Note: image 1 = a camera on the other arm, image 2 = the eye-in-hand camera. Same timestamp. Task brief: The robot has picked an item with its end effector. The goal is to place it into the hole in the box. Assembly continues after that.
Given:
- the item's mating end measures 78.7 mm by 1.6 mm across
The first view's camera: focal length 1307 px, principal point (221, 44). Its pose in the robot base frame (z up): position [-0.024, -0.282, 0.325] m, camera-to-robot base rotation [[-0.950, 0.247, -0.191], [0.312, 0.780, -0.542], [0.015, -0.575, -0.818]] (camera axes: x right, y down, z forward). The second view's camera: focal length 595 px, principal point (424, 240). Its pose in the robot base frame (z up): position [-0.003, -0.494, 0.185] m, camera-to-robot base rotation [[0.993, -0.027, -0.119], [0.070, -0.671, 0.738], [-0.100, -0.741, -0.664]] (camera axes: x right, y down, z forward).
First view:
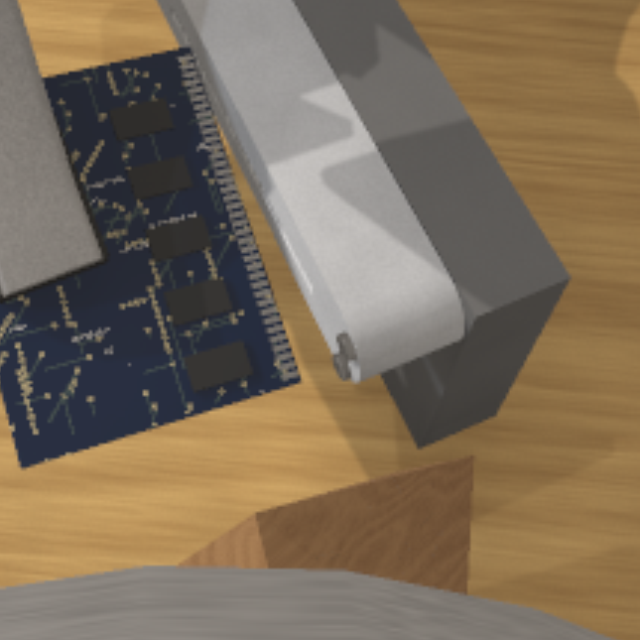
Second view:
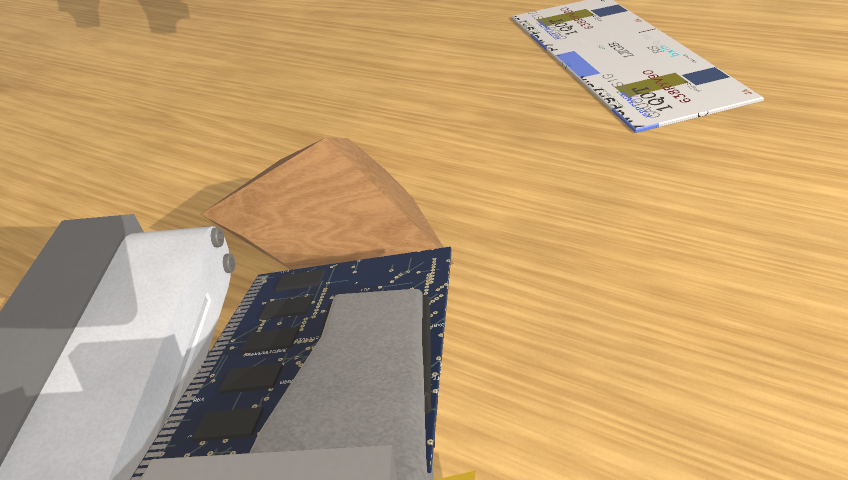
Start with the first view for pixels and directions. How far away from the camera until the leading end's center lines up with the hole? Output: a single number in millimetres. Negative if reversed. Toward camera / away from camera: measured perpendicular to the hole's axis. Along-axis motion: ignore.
8.5
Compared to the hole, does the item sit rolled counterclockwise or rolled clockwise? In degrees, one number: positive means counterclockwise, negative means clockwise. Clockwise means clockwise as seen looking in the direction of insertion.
-14
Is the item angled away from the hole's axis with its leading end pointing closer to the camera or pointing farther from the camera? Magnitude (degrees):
Farther, 5 degrees
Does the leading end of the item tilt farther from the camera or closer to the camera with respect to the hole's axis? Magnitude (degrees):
Farther, 5 degrees
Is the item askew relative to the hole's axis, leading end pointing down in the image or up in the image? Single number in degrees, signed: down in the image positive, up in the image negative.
6
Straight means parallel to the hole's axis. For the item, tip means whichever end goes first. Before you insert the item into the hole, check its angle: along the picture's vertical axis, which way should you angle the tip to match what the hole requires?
Up
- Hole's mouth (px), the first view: (236, 140)
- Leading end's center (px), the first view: (243, 207)
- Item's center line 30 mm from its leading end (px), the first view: (113, 241)
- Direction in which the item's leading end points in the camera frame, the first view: [0.93, -0.20, 0.31]
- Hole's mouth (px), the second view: (165, 424)
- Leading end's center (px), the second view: (206, 360)
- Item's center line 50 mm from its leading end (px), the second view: (400, 336)
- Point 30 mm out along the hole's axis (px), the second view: (293, 415)
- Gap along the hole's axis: 5.7 mm
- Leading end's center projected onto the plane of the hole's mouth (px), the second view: (184, 362)
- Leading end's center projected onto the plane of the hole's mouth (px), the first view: (267, 198)
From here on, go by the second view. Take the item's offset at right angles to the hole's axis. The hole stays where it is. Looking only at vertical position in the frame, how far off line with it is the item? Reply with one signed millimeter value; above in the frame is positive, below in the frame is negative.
+14.3 mm
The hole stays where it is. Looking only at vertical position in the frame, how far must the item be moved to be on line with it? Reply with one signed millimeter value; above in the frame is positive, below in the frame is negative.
-14.3 mm
